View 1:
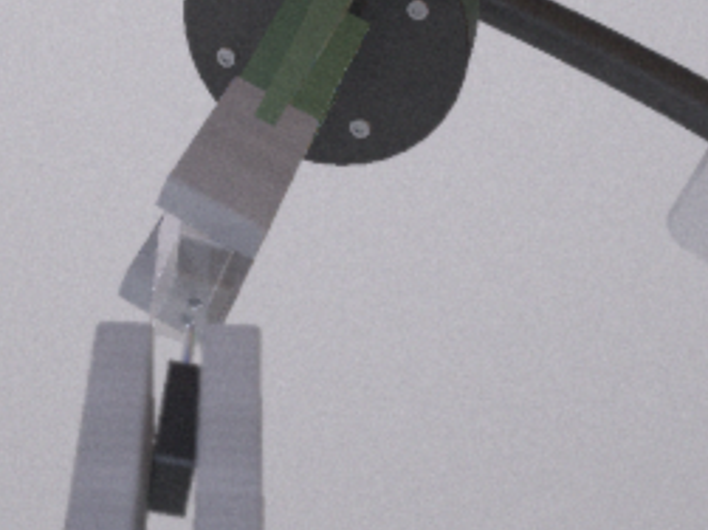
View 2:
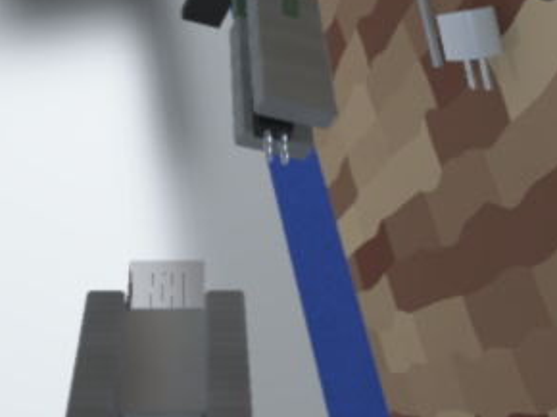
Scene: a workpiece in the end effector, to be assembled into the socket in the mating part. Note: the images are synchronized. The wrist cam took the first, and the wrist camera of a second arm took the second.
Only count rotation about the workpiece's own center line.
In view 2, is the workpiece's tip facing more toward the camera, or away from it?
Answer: Toward
